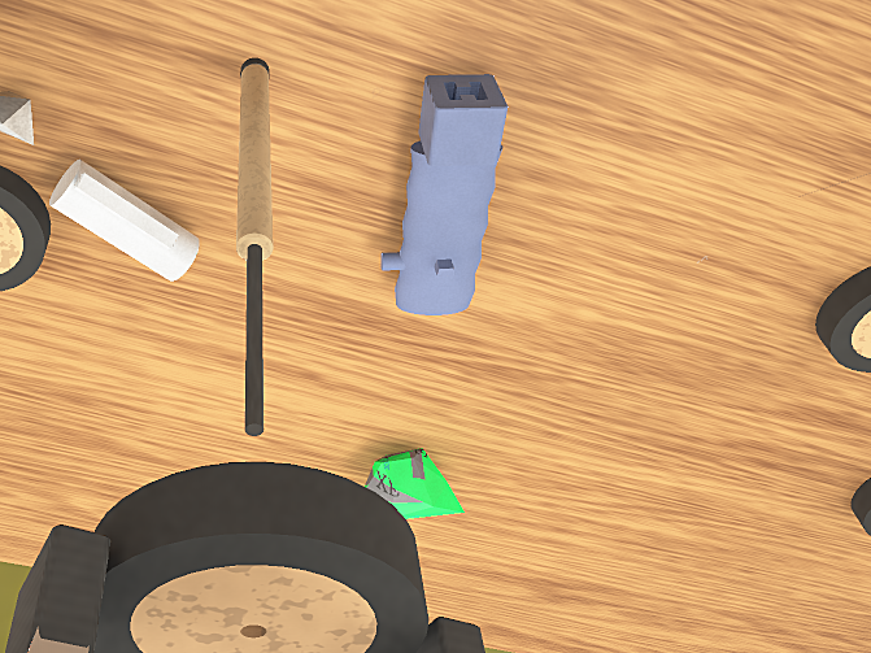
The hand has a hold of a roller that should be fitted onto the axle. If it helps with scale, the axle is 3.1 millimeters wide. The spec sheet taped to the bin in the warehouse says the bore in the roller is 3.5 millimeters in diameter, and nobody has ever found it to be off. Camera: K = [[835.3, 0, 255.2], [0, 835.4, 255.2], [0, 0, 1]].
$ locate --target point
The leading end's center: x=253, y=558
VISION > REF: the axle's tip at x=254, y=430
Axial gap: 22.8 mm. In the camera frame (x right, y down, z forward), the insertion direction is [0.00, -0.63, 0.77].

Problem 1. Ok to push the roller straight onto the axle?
Yes. It's lined up and straight, so push it straight on.
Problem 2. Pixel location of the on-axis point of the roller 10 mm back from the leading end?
x=253, y=627
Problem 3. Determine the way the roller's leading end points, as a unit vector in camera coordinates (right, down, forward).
[0.00, -0.63, 0.77]
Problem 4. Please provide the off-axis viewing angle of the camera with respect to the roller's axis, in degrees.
59
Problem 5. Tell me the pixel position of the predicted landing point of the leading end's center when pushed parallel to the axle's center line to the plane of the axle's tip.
x=253, y=430
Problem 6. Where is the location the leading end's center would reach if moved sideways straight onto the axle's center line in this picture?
x=254, y=557
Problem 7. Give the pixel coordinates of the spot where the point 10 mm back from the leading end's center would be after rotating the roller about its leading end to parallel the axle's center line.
x=253, y=627
